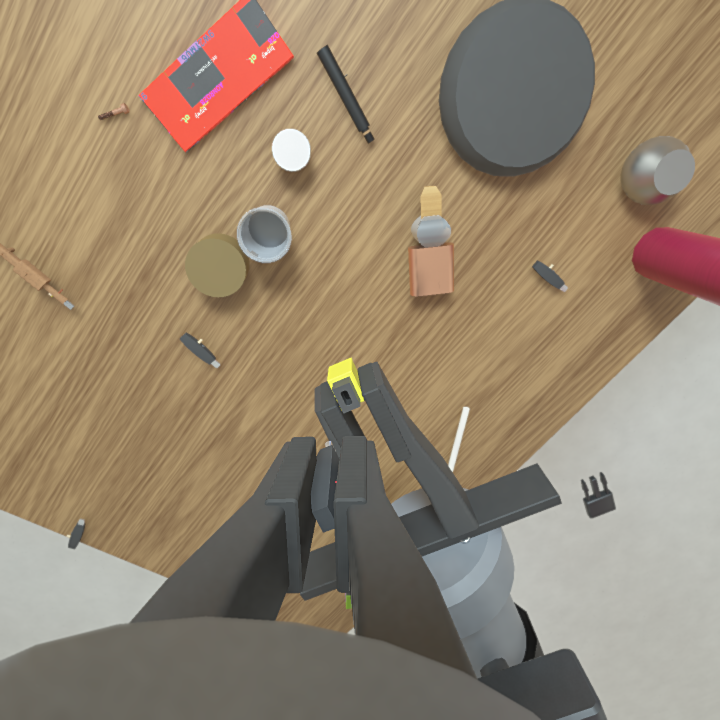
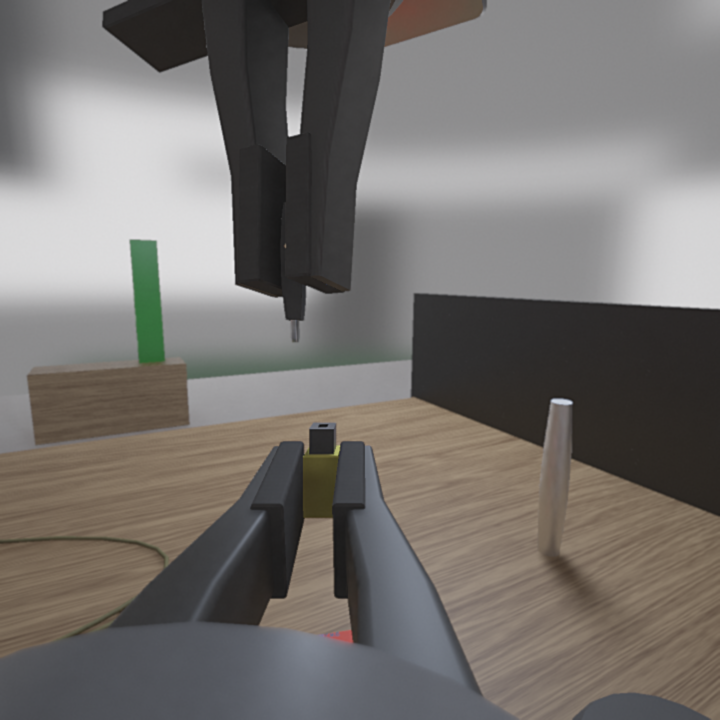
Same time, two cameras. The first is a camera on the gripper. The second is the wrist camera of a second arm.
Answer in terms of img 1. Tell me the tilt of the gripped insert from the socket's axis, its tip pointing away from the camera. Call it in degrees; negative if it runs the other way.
-1
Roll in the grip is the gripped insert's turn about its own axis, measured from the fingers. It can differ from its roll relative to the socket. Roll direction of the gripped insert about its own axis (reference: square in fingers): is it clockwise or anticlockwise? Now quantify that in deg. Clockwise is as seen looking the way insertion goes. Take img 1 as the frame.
anticlockwise, 21°
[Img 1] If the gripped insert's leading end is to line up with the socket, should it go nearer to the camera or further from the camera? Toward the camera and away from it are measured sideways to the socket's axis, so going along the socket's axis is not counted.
nearer
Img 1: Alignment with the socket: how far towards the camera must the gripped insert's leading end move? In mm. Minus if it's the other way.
7
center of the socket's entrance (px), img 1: (346, 398)
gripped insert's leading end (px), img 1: (331, 446)
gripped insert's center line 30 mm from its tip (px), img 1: (326, 504)
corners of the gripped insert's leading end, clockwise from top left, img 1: (326, 441), (330, 440), (335, 450), (331, 451)
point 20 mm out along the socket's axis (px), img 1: (346, 422)
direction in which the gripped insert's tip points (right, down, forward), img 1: [-0.02, -0.31, 0.95]
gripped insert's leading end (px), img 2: (295, 342)
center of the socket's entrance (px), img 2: (323, 425)
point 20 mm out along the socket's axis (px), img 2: (322, 353)
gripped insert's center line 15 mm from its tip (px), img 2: (294, 286)
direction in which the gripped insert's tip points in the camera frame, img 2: [0.01, 1.00, 0.05]
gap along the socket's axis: 23 mm
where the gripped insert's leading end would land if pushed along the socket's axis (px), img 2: (296, 428)
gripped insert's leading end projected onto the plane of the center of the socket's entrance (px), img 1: (333, 415)
